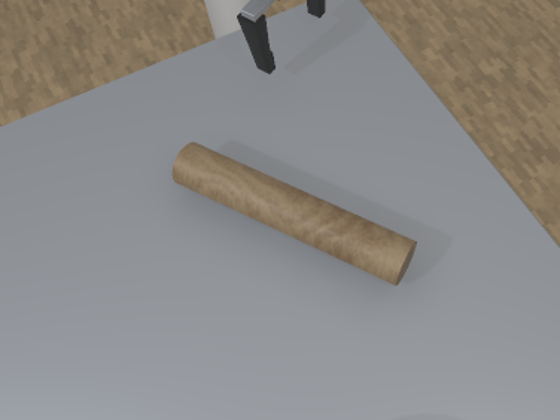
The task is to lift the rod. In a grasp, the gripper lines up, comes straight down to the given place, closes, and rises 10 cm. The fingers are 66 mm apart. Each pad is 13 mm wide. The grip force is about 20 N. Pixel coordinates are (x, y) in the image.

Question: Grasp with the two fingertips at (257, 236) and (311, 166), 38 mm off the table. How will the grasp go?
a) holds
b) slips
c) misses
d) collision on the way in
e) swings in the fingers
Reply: c
